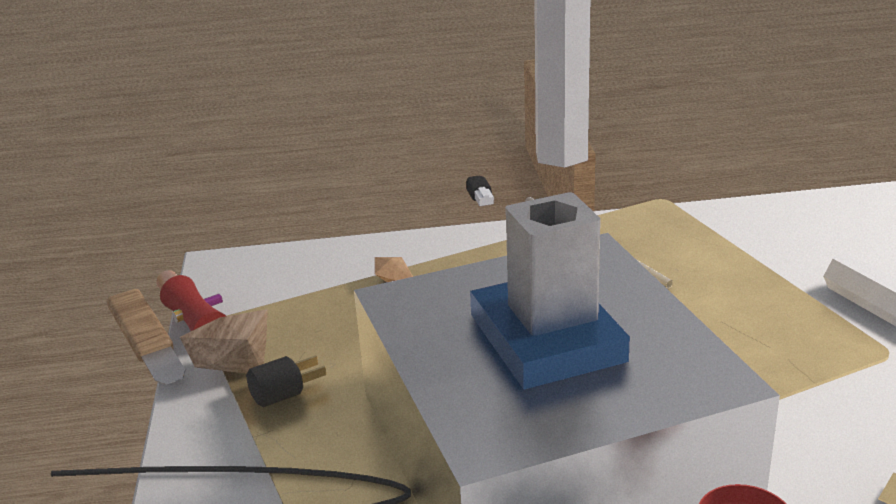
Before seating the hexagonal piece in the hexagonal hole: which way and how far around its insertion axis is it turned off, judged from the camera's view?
counterclockwise 11°
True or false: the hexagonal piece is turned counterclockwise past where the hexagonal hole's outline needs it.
True
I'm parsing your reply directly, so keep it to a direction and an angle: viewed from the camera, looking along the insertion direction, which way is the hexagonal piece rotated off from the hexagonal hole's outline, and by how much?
counterclockwise 11°
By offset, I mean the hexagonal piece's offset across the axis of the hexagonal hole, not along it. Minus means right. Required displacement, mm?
4.3 mm
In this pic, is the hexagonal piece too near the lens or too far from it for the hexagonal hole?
Too far
